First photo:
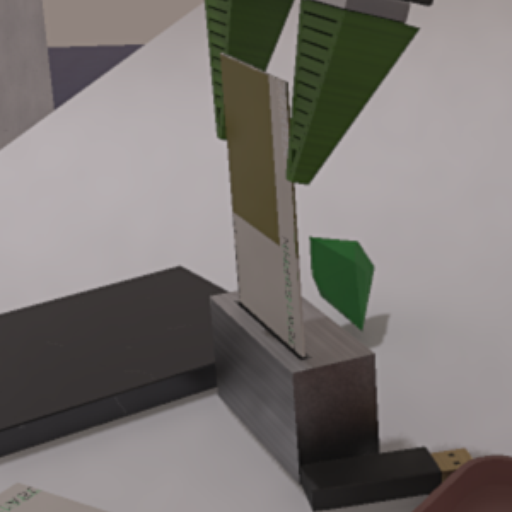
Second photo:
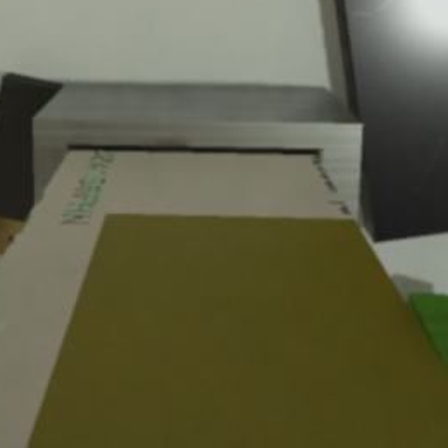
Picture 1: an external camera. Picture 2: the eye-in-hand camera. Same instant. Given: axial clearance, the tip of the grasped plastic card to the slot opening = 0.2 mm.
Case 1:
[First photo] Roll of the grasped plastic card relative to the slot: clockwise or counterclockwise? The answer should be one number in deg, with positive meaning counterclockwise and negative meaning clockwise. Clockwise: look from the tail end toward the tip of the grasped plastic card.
0

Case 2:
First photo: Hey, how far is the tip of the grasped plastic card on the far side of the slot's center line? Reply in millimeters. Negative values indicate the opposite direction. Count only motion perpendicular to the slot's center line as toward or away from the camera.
-0.2

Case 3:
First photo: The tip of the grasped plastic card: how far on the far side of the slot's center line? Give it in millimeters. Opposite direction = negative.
-0.2
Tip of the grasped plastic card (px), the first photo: (270, 327)
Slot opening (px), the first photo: (270, 327)
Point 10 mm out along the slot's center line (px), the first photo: (268, 298)
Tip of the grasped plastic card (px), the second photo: (191, 154)
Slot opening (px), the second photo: (192, 154)
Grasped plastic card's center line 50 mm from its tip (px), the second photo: (190, 274)
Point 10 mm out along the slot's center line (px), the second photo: (192, 170)
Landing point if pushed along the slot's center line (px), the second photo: (191, 154)
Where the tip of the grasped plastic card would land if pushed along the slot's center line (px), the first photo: (270, 328)
